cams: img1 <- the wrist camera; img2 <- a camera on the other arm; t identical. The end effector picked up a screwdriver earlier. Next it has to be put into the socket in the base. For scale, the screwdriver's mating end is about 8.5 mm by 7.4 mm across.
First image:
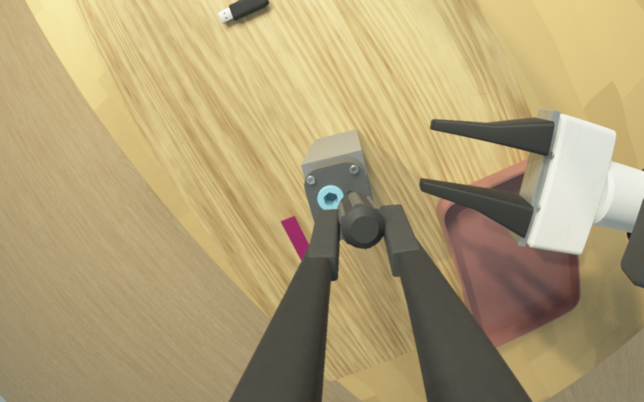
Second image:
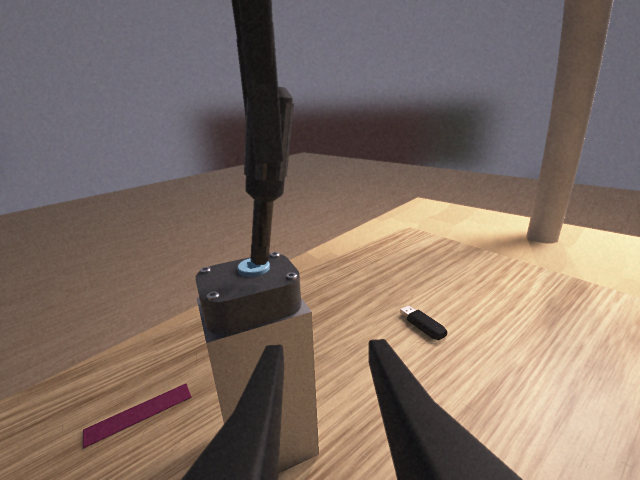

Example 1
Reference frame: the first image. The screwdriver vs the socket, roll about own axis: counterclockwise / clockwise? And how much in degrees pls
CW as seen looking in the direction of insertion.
9° clockwise

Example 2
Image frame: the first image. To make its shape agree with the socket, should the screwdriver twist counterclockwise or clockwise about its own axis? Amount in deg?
9° counterclockwise

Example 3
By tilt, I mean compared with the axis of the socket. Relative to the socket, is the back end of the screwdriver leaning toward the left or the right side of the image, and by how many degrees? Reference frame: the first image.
Toward the right side, 3 degrees

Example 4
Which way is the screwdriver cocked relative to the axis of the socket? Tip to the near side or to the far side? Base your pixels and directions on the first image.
Far side

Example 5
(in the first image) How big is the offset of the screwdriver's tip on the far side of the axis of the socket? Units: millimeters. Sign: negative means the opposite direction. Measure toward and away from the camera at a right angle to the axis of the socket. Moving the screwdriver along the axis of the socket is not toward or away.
-4

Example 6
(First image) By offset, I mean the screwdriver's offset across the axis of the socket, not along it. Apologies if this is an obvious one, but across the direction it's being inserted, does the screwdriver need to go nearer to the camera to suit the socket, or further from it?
further

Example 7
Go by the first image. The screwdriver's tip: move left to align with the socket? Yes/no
Yes

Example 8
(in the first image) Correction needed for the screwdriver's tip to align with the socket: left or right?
Left

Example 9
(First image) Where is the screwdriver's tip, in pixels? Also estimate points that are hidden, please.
(350, 197)

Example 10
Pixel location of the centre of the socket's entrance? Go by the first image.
(330, 199)

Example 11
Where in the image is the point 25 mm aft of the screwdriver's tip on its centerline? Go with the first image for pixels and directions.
(353, 205)

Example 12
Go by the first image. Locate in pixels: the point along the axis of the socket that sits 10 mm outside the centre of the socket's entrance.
(330, 205)

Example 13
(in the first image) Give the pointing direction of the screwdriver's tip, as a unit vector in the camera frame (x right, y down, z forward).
[0.00, -0.16, 0.99]

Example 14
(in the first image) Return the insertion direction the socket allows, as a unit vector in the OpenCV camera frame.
[0.06, -0.32, 0.95]

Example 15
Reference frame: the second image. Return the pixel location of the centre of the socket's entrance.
(253, 264)

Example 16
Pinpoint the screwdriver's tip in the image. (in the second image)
(259, 261)

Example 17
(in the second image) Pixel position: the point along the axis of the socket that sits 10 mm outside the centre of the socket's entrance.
(251, 246)

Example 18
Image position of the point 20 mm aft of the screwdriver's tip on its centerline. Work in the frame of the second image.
(262, 222)

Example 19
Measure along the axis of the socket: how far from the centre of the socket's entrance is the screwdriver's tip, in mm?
7 mm

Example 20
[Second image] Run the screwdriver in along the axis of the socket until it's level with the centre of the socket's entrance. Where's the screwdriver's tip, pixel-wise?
(261, 274)

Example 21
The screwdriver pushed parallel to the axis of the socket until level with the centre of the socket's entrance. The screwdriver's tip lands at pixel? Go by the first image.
(350, 193)

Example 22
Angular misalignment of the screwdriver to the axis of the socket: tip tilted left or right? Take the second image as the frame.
Left

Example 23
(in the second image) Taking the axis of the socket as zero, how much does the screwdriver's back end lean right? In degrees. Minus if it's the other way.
9
